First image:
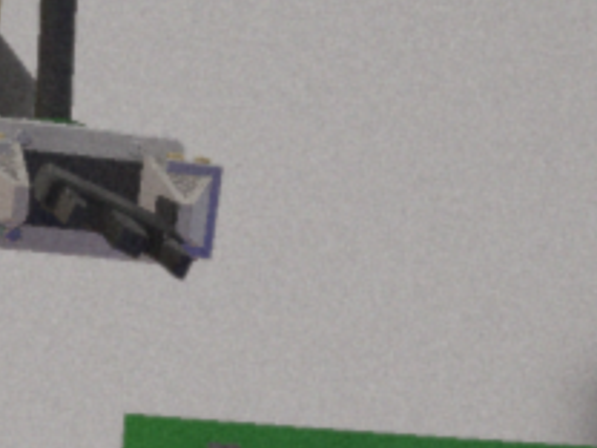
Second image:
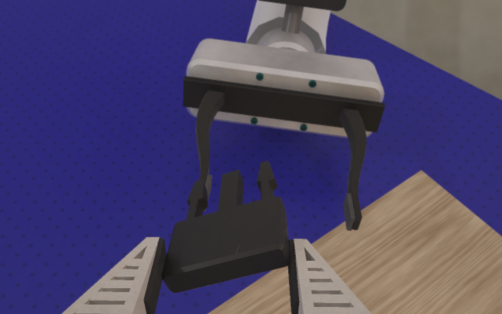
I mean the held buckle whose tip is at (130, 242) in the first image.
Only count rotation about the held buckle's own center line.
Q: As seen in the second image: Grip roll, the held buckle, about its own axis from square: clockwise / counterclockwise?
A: Counterclockwise
